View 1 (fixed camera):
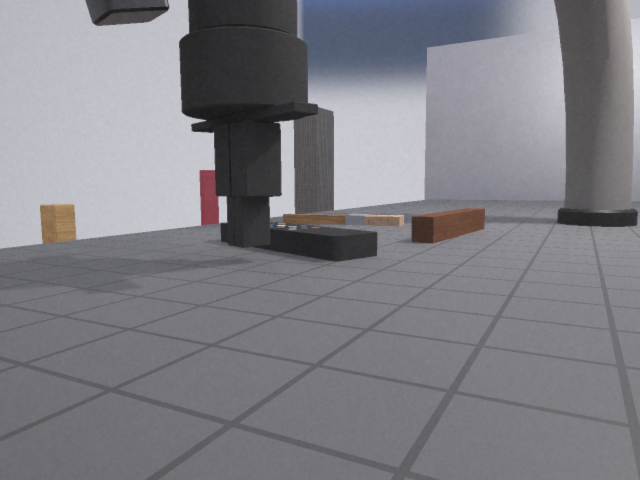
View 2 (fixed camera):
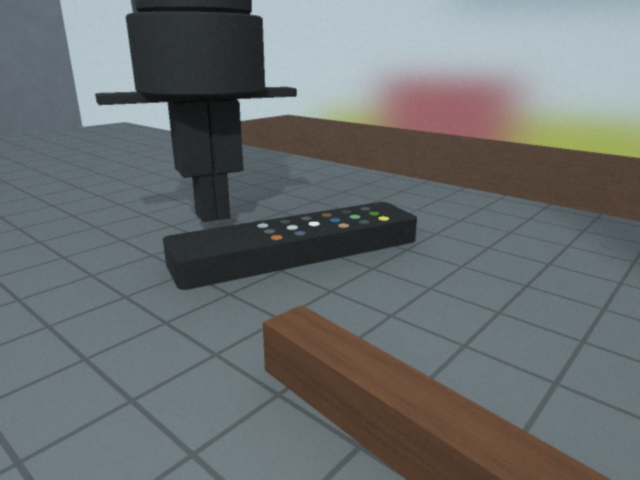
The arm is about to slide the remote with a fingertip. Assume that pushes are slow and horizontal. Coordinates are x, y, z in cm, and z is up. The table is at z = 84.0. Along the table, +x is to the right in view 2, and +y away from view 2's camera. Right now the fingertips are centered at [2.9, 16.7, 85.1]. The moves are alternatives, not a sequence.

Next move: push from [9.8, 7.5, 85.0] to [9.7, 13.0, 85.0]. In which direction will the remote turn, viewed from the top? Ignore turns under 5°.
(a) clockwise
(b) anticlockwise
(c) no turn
c

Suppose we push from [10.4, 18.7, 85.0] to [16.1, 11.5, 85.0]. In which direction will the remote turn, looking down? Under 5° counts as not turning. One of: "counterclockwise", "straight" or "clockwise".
clockwise

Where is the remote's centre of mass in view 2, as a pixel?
[298, 239]

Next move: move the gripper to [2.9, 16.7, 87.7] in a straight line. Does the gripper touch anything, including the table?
No

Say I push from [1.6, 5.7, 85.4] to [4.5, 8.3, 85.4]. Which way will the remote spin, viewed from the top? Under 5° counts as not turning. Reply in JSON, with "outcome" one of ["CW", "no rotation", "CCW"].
{"outcome": "no rotation"}

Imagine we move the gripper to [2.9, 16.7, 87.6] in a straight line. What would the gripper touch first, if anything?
Nothing

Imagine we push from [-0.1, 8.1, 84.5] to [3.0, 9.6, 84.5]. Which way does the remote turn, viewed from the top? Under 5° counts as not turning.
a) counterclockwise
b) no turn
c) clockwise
b

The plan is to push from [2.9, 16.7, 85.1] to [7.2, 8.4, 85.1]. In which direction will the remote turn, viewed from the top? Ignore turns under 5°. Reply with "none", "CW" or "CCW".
CCW

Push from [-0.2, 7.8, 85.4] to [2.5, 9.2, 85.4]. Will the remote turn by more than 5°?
No

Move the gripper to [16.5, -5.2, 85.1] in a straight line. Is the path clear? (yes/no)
no

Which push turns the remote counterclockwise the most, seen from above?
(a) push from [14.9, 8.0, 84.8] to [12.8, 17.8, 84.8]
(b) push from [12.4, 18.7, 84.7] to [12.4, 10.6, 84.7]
(a)
